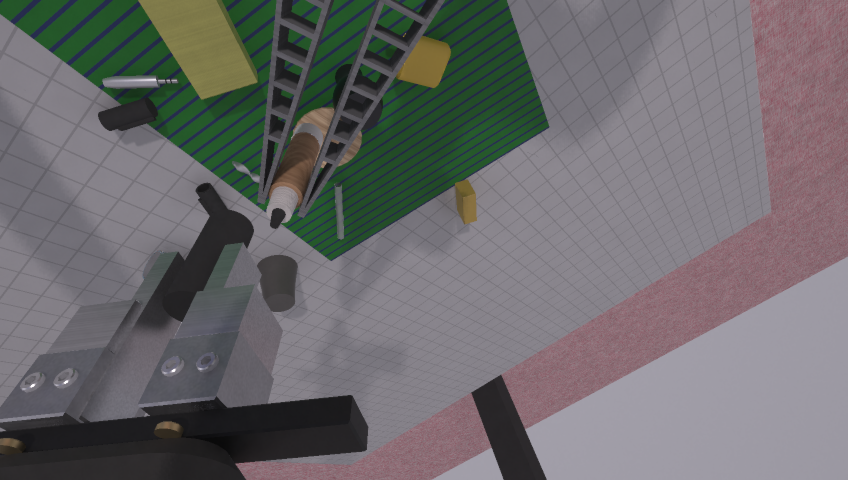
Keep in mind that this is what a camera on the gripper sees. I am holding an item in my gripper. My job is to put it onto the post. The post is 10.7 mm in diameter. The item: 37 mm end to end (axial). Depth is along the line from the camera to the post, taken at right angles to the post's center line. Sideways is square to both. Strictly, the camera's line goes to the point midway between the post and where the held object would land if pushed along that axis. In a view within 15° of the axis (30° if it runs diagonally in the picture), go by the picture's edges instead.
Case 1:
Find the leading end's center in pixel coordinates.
(231, 226)
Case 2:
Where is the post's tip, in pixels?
(274, 225)
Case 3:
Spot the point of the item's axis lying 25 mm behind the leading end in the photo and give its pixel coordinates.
(206, 277)
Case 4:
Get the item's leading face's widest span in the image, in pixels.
47 px
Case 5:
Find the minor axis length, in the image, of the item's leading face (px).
31 px
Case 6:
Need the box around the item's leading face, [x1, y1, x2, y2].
[208, 209, 253, 242]
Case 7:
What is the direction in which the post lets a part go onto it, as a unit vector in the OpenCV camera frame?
[-0.03, -0.65, 0.76]
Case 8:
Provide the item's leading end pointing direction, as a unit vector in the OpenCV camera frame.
[-0.03, -0.66, 0.75]
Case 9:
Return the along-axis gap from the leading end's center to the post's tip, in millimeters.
9.8 mm
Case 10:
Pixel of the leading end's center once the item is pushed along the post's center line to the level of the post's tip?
(239, 209)
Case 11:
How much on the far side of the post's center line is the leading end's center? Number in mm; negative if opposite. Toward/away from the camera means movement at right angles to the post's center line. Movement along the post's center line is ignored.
-0.7
